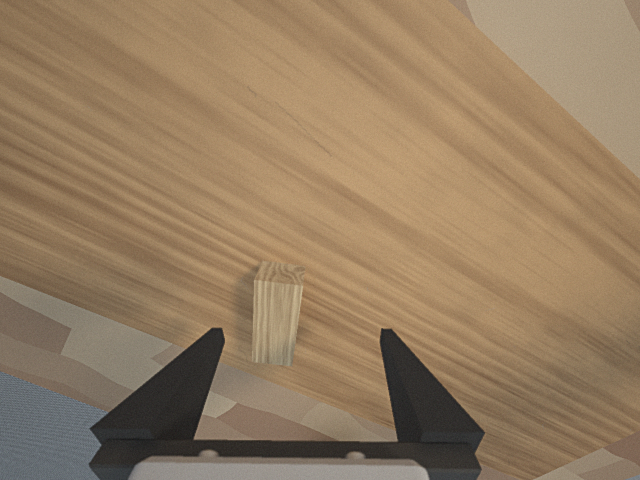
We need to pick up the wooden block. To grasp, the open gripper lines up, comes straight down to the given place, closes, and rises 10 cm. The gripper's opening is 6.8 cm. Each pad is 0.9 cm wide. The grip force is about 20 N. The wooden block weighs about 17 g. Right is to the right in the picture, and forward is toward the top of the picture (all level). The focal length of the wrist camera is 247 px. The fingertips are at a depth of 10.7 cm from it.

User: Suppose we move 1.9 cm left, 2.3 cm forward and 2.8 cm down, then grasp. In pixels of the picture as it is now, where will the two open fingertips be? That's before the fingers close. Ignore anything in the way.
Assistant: (198, 255) and (335, 255)

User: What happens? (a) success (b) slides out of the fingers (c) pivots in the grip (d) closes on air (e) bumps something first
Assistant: d

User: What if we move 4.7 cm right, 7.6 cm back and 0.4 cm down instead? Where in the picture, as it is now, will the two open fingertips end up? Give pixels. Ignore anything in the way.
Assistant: (328, 423) and (446, 425)

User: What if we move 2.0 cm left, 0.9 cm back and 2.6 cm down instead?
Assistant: (208, 309) and (332, 309)

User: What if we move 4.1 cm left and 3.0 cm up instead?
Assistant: (64, 404) and (271, 406)

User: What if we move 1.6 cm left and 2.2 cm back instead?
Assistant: (199, 367) and (342, 368)

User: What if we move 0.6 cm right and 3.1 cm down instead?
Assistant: (256, 289) and (380, 289)
